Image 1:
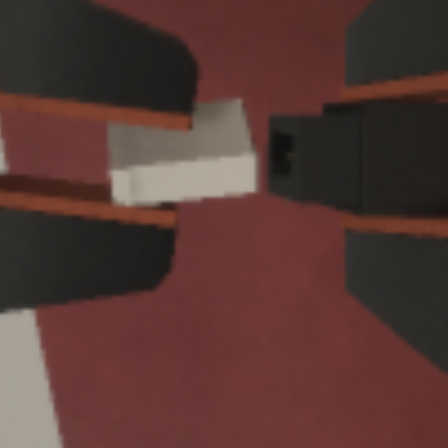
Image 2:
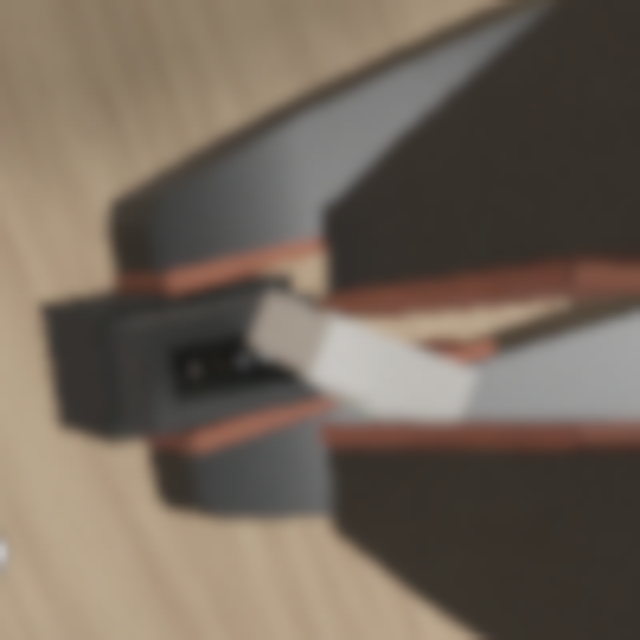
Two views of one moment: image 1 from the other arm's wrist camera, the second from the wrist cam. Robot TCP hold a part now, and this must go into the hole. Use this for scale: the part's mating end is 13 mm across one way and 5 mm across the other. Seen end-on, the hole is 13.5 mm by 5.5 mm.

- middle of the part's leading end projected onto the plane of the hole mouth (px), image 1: [291, 144]
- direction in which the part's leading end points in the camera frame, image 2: [-0.33, -0.21, 0.92]
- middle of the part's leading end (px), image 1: [250, 144]
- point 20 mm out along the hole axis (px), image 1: [115, 154]
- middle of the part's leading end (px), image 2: [318, 339]
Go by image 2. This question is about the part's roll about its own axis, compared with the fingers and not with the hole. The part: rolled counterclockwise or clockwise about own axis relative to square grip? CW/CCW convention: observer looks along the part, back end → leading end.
clockwise
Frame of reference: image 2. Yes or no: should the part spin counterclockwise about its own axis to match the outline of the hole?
yes
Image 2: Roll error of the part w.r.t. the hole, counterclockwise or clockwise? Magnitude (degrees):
clockwise, 29 degrees
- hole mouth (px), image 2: [238, 363]
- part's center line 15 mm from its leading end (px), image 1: [121, 157]
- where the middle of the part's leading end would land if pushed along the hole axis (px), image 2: [294, 336]
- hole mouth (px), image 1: [280, 156]
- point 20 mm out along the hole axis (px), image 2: [339, 381]
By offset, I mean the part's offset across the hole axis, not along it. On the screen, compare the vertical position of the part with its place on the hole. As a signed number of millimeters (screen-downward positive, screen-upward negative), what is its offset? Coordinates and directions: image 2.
-3 mm
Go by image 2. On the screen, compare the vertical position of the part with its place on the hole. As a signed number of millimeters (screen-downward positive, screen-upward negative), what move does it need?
+3 mm
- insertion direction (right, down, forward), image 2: [-0.40, -0.08, 0.91]
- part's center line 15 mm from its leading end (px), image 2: [388, 373]
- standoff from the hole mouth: 5 mm
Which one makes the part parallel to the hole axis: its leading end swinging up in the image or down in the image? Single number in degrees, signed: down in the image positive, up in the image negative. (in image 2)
+8
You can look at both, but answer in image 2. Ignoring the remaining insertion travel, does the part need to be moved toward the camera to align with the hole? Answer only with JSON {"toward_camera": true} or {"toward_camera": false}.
{"toward_camera": true}
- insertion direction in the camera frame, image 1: [0.98, 0.01, 0.19]
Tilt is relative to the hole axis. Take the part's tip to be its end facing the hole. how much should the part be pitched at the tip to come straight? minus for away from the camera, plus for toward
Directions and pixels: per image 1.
-5°
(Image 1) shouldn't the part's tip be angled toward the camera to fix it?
no
